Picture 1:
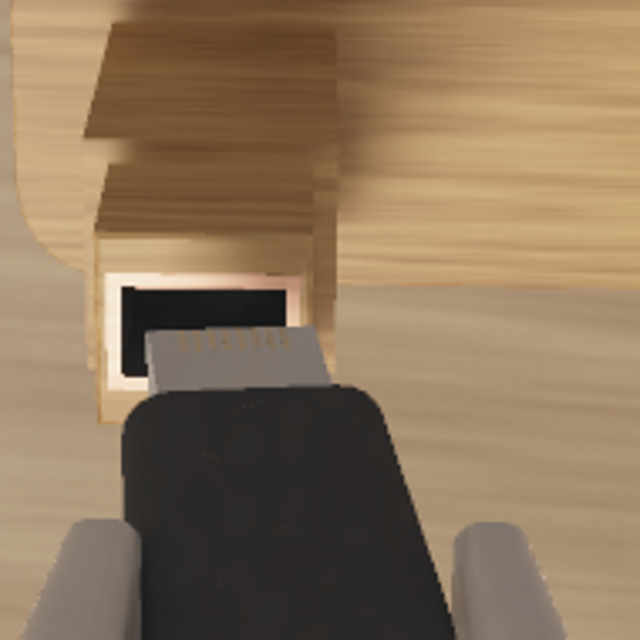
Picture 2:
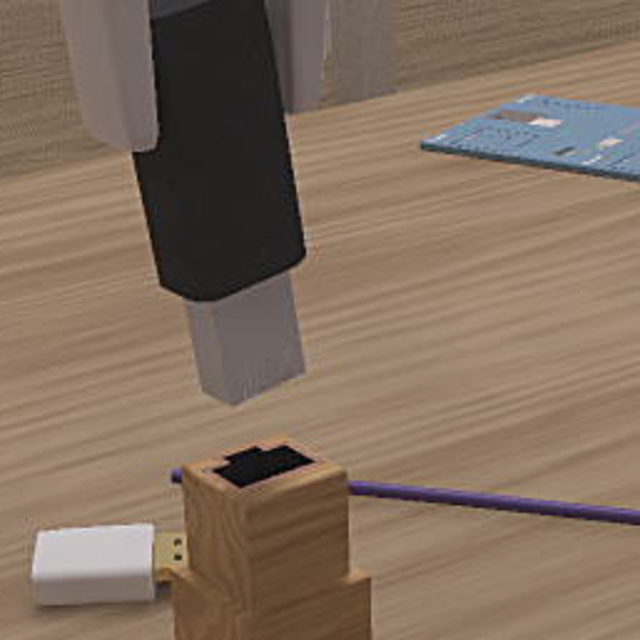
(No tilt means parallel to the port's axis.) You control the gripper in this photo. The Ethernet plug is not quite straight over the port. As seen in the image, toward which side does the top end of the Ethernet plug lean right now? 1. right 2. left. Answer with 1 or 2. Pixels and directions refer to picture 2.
2

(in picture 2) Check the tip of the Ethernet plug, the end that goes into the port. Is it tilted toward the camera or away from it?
Away from it

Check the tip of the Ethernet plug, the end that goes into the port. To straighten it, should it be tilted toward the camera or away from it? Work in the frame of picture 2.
Toward the camera

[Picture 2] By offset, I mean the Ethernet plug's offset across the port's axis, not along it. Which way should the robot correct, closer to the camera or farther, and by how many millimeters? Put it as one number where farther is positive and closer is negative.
+3.5 mm

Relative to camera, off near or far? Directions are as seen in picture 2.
Near
